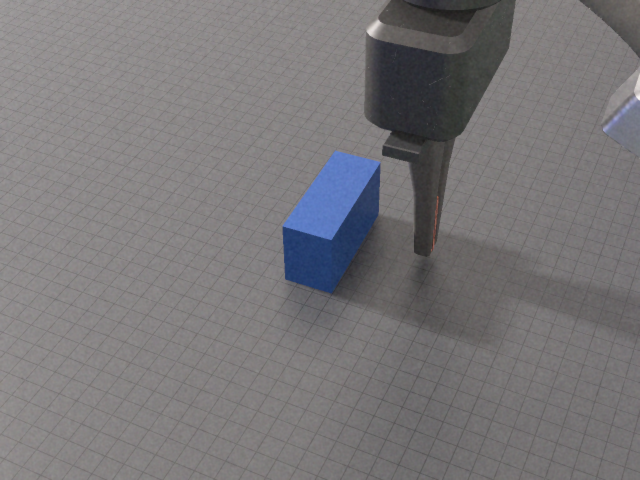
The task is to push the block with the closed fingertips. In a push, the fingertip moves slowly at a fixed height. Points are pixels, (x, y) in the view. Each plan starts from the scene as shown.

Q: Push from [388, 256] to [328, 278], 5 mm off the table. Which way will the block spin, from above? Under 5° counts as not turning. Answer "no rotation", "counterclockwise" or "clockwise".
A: clockwise

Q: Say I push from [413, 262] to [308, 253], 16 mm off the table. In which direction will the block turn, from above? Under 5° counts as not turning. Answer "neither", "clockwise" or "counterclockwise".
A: clockwise

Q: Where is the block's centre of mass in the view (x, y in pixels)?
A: [333, 220]

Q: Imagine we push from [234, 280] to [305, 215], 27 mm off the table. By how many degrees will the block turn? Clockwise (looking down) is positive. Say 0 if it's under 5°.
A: 9

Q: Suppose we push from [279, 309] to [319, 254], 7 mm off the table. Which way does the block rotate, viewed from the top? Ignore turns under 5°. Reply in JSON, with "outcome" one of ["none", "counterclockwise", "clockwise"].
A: {"outcome": "none"}

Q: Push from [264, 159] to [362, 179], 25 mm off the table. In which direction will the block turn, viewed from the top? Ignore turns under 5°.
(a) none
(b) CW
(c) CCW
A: b
